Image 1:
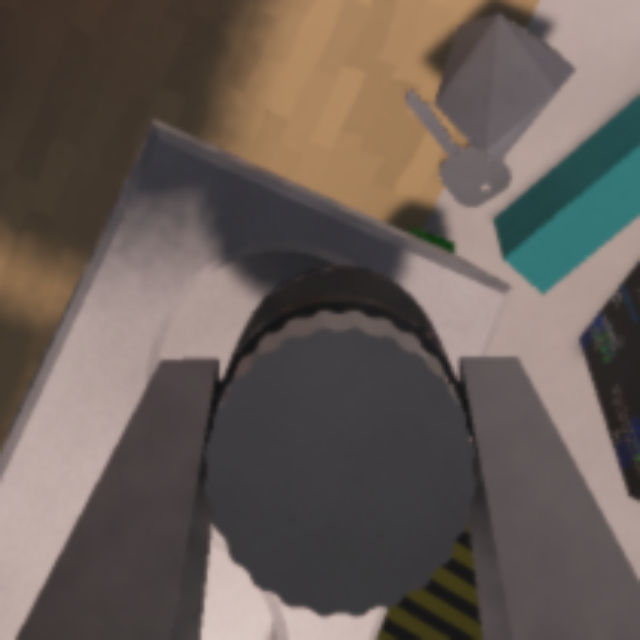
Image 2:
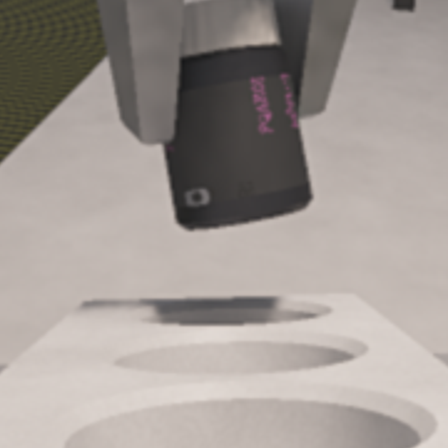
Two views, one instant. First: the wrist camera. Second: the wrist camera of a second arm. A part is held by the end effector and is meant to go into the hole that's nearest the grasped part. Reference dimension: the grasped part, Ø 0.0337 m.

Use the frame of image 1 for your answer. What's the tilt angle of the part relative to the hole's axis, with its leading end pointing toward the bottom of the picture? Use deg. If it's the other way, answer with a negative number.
1
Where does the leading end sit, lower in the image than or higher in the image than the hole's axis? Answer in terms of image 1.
Higher
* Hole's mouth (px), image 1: (279, 377)
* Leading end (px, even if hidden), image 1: (339, 371)
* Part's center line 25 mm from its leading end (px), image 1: (339, 411)
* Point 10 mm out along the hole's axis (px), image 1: (286, 392)
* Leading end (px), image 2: (246, 218)
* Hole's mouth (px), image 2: (229, 311)
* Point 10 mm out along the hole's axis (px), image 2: (228, 265)
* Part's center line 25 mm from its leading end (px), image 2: (227, 115)
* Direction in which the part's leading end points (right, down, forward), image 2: [0.18, 0.97, -0.15]
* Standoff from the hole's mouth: 20 mm
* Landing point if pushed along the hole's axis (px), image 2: (248, 306)
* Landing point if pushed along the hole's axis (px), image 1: (321, 344)
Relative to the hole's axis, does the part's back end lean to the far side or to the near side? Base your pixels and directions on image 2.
Near side
